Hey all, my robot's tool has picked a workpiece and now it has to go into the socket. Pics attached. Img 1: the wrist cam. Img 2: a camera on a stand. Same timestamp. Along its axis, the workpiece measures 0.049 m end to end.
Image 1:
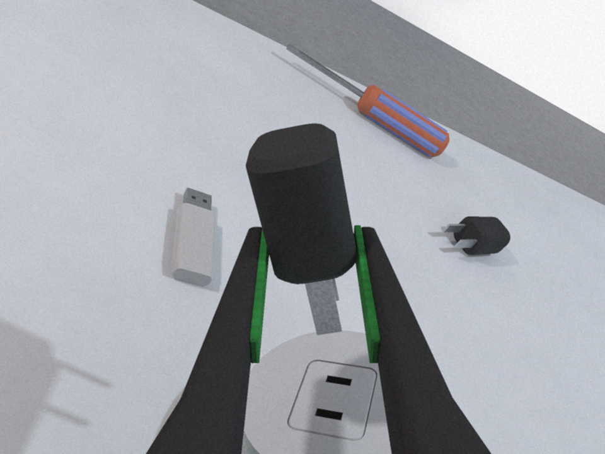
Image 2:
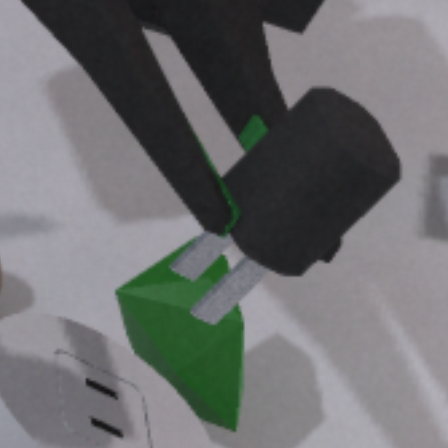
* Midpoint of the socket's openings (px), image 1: (334, 396)
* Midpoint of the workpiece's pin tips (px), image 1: (328, 316)
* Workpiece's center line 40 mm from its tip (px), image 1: (298, 177)
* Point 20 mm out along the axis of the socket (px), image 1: (330, 345)
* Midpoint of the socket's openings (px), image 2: (104, 408)
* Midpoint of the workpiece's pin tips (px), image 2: (191, 296)
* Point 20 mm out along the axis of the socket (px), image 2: (161, 336)
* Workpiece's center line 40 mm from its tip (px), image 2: (331, 157)
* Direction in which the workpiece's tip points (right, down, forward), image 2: [-0.68, 0.68, 0.27]
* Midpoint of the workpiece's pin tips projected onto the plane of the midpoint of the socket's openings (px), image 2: (103, 406)
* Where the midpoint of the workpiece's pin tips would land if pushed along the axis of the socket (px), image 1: (333, 398)

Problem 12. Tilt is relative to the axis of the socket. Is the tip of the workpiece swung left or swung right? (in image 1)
It's swung right.

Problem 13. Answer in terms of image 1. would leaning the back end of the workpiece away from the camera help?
no

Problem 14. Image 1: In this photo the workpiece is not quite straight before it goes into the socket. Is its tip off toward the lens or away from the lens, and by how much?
Toward the lens, 2°

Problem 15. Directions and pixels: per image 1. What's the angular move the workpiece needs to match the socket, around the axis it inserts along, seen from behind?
16 degrees clockwise

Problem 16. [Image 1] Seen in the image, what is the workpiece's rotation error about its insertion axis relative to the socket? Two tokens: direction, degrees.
anticlockwise 16

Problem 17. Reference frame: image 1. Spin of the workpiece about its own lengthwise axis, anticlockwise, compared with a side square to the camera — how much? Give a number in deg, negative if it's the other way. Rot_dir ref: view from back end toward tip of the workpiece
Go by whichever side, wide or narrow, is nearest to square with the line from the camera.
-6

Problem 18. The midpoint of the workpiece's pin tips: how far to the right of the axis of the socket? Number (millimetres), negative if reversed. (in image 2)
-0.2

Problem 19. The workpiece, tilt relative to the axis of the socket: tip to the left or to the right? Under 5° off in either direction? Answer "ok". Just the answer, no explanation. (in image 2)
Left

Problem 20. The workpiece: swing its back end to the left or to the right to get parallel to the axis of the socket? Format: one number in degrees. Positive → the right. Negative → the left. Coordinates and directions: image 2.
-7

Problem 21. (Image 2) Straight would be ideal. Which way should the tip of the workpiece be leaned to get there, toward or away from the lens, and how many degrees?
Away from the lens, 3°

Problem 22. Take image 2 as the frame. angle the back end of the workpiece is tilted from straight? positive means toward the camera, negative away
-3°
